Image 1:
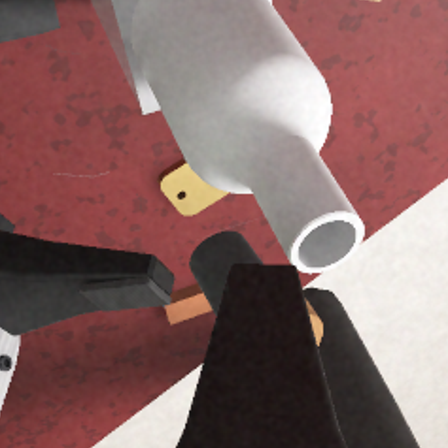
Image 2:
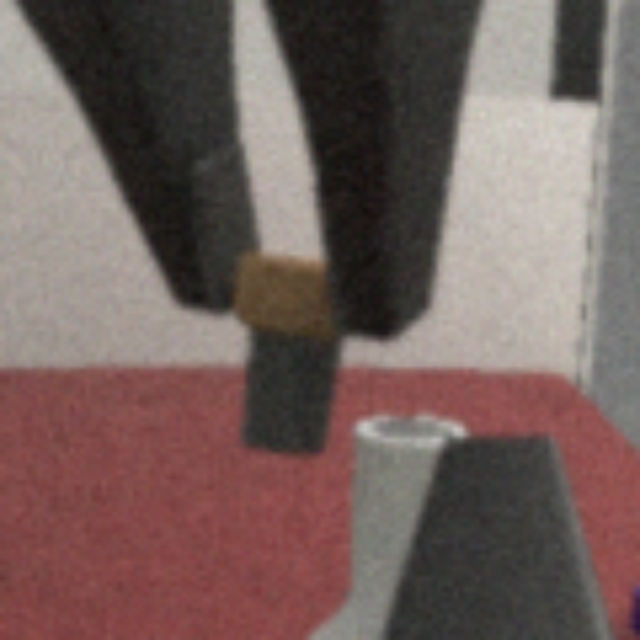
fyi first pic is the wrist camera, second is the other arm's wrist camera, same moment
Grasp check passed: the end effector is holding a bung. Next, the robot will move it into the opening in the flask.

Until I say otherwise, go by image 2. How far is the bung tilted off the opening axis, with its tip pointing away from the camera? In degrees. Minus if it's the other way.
-4

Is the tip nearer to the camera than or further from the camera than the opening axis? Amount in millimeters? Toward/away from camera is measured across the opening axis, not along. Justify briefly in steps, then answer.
Image 2: tip at [282, 446], opening at [410, 429]
Image 1: tip at [218, 254], opening at [327, 245]
Let g be the gap along the axis, d the offset away from image 2's camera, and s the offset to the right in image 2
s ≈ -17.5 mm
In image 2 it looks -2.8 mm out along the axis: 0.97 g + 0.23 d + 0.01 s = -2.8
In image 1 it looks -18.0 mm across the axis (right is positive): 0.99 d + 0.15 s = -18.0
Solving: g = 1.0 mm, d = -15.5 mm
=> nearer, 15.5 mm

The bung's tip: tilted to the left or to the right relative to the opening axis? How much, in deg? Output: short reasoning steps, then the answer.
Tip at [282, 446]
20 mm back along its center line: [302, 296]
If it were straight, that would be at [285, 296]
The difference has a component of 16.3 px to the right
At about 7.77 px/mm, that's 16.3 / 7.77 = 2.1 mm
Its back end leans asin(2.1 / 20) = 6° that way, so its tip points to the left
=> left, 6°
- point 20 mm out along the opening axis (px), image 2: [416, 291]
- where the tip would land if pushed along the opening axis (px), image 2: [282, 453]
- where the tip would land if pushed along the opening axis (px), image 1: [216, 251]

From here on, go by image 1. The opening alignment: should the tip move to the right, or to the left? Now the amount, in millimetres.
right, 19.1 mm

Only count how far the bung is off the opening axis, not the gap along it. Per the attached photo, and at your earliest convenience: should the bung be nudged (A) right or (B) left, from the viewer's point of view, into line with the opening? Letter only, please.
A
